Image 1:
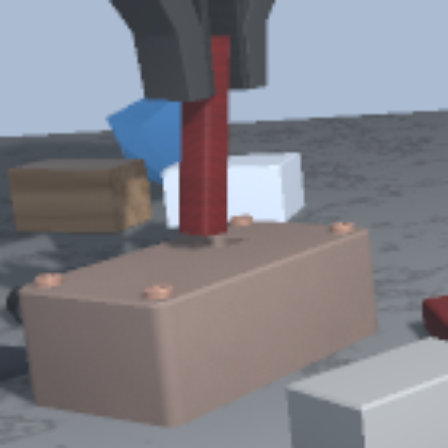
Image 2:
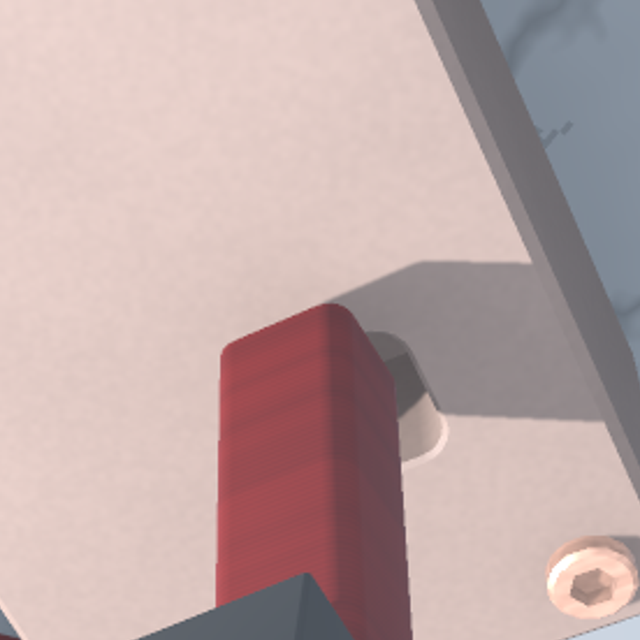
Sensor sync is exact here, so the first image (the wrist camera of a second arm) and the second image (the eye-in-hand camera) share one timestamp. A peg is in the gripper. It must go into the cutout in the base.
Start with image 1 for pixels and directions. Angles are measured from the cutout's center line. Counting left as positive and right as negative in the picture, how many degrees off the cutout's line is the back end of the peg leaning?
-7°
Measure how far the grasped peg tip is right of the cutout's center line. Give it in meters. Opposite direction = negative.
-0.0041
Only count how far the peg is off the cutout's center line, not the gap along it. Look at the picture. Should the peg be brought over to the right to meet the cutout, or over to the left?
right
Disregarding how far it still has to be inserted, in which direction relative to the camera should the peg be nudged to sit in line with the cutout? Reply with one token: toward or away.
away
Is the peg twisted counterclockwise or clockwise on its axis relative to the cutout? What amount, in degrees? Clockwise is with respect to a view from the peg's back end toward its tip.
3° counterclockwise
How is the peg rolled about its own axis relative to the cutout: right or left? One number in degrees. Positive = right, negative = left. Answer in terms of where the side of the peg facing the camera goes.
+3
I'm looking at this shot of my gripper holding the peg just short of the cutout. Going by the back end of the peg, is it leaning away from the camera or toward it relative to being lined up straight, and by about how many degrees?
Away from the camera, 3°
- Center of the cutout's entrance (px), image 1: (221, 241)
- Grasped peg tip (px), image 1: (203, 232)
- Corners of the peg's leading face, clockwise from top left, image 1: (176, 232), (200, 229), (229, 232), (205, 236)
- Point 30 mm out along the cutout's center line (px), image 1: (208, 118)
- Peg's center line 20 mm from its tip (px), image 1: (204, 148)
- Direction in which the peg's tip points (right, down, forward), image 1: [-0.05, 0.99, 0.13]
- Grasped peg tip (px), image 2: (308, 373)
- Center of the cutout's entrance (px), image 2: (350, 415)
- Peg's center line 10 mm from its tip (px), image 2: (310, 486)
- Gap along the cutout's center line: 0.0036 m
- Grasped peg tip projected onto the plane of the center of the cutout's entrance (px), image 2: (307, 341)
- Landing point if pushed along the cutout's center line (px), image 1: (204, 247)
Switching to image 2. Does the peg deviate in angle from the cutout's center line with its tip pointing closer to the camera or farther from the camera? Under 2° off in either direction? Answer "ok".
Closer
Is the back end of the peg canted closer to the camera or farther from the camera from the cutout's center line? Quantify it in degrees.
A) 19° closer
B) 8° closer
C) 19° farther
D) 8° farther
D
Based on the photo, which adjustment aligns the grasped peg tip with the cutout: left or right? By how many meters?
0.0025 m right
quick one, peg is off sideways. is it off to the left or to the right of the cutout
to the left
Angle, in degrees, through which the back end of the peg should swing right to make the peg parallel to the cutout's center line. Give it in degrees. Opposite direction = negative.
0
